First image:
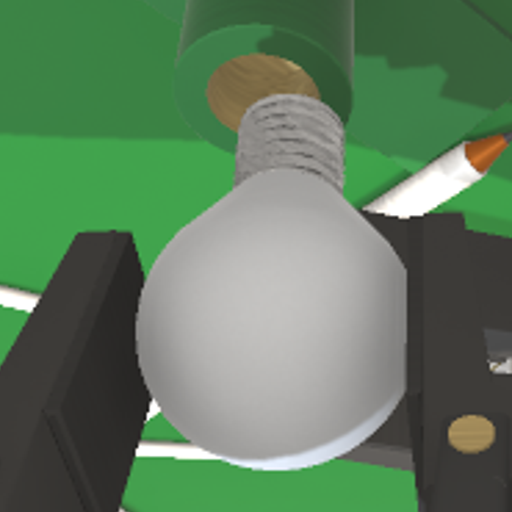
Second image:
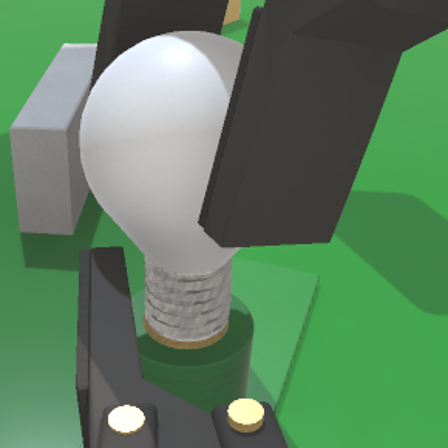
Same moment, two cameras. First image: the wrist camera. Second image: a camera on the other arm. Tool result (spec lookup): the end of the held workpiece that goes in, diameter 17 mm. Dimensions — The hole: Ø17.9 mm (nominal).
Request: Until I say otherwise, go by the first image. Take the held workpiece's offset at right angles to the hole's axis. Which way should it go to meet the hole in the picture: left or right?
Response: Left

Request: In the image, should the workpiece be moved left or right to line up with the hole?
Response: Left

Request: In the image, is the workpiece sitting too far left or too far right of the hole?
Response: Right

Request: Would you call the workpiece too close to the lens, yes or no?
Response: No
